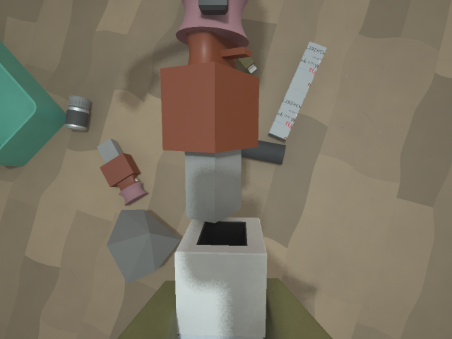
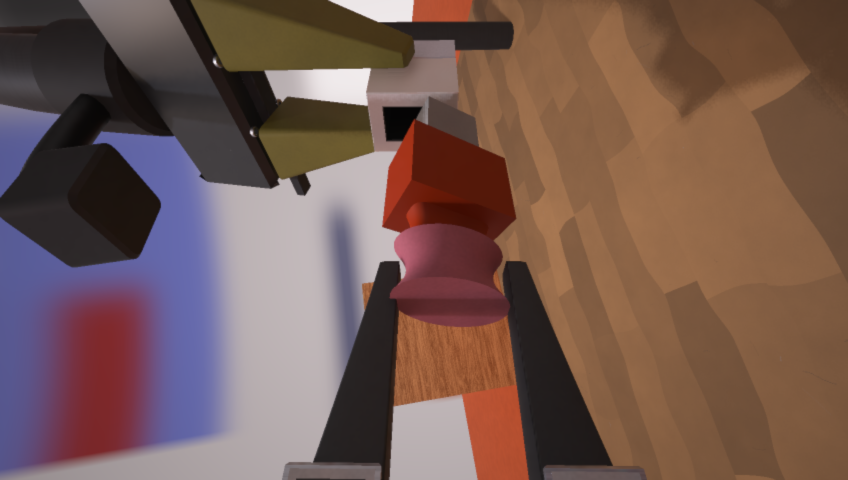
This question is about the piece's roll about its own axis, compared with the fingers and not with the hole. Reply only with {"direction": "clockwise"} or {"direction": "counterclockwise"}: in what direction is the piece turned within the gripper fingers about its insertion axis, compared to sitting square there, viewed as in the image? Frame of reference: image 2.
{"direction": "clockwise"}
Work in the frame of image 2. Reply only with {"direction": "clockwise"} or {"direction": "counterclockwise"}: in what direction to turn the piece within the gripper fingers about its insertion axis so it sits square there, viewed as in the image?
{"direction": "counterclockwise"}
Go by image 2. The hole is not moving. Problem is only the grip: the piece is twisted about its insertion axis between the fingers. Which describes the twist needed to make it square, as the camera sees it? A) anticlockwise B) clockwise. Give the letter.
A
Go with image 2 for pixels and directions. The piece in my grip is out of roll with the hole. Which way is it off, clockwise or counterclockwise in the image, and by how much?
Clockwise, by 27.0°.
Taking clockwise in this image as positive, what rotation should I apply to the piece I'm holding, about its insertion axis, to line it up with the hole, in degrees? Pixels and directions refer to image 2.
-27.0°
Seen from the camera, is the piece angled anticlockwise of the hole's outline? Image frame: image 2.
No
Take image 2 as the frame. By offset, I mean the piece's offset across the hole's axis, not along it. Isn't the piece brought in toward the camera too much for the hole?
Yes
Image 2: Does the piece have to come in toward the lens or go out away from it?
out
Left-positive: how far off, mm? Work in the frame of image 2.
-12 mm
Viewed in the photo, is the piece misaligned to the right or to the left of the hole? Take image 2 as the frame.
Right
